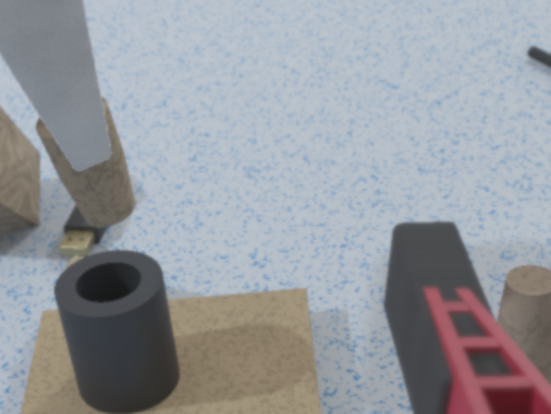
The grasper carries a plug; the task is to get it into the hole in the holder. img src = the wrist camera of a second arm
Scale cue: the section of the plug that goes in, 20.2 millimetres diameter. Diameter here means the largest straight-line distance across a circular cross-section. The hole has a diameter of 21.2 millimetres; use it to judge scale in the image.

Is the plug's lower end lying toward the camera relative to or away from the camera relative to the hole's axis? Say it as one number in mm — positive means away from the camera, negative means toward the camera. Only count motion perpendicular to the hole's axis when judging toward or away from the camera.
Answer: -2

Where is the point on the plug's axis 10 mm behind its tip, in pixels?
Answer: (99, 184)

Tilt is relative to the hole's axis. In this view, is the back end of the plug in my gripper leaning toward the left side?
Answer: Yes

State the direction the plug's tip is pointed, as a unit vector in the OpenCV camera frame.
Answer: [0.28, 0.73, 0.62]

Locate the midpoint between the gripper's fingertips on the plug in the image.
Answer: (84, 142)

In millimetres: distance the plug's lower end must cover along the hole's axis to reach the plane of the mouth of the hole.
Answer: 27 mm

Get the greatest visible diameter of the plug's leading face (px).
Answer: 52

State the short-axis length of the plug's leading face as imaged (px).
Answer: 29

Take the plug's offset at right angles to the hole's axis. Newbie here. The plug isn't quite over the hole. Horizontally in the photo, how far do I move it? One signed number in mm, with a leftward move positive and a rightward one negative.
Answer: +5 mm

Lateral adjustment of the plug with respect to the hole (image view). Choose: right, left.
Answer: Left

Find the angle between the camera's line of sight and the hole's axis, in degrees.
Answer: 54.5

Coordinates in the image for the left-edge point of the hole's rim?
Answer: (75, 288)

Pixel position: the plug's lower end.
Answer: (110, 210)

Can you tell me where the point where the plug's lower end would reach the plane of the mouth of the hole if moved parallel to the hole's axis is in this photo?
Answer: (124, 281)

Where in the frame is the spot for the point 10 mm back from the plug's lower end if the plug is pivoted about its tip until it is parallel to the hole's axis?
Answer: (104, 182)

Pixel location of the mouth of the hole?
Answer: (108, 281)
